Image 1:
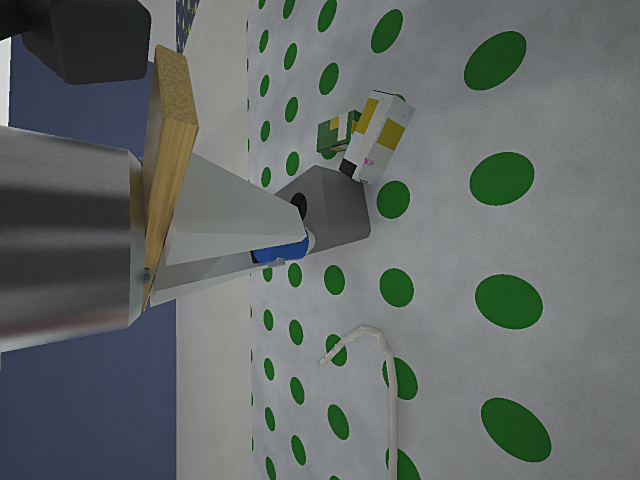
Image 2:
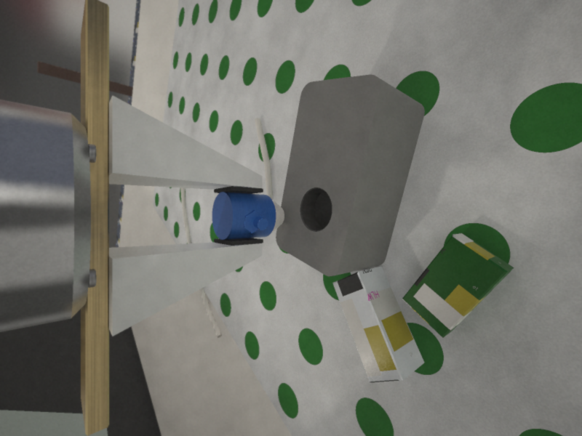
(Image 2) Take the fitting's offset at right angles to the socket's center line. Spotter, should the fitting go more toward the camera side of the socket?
Yes
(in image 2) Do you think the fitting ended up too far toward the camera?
No
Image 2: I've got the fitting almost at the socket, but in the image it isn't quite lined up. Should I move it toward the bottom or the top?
top
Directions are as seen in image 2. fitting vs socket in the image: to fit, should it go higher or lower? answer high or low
high
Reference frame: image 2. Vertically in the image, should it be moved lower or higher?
Higher
